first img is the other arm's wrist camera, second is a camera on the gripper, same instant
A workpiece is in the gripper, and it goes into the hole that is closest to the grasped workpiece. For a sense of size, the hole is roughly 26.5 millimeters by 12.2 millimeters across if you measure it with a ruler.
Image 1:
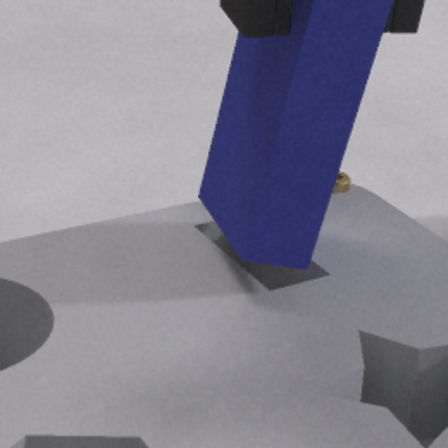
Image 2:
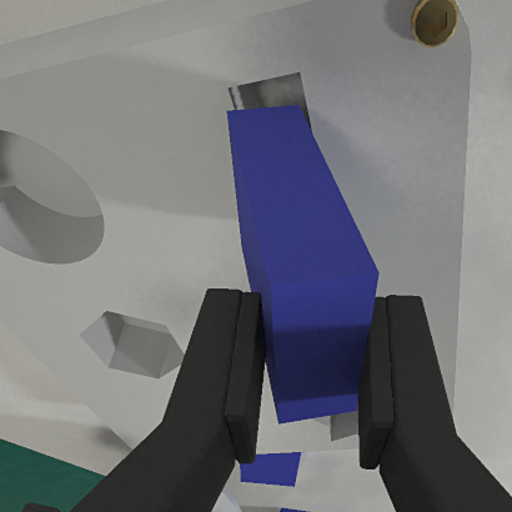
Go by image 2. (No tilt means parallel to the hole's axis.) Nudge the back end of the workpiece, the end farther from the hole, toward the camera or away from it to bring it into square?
Away from it

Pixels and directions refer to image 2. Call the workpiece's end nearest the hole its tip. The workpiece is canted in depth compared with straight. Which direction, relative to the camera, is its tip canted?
Away from the camera

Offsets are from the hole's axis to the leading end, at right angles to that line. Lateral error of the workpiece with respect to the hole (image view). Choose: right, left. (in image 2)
Left

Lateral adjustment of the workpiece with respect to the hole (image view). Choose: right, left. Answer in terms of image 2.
Right

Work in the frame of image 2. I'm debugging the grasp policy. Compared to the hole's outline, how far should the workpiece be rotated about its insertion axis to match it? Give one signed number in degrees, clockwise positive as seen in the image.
-13°

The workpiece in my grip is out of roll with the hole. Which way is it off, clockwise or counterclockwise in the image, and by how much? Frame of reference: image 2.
Clockwise, by 13°.

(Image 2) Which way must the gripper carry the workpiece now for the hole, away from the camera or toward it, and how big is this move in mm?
Toward the camera, 2.9 mm.

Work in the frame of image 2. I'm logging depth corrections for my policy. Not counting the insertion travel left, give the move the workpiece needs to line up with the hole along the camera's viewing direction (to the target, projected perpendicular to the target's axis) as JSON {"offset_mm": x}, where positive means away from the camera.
{"offset_mm": -2.9}

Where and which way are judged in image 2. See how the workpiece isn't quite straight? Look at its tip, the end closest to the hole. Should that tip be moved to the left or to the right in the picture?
Right

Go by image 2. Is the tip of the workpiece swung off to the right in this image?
No.
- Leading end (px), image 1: [250, 232]
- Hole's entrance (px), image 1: [260, 249]
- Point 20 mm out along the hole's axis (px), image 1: [263, 136]
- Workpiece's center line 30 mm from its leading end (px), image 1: [301, 49]
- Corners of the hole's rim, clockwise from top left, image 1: [193, 225], [251, 212], [331, 274], [269, 291]
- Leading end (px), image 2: [267, 183]
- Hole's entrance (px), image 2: [283, 157]
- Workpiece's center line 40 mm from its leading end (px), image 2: [316, 344]
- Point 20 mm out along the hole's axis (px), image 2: [272, 224]
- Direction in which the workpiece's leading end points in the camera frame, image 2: [-0.20, -0.76, 0.62]
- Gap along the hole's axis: 0.0047 m
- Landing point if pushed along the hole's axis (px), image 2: [269, 169]
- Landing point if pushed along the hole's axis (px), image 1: [250, 257]
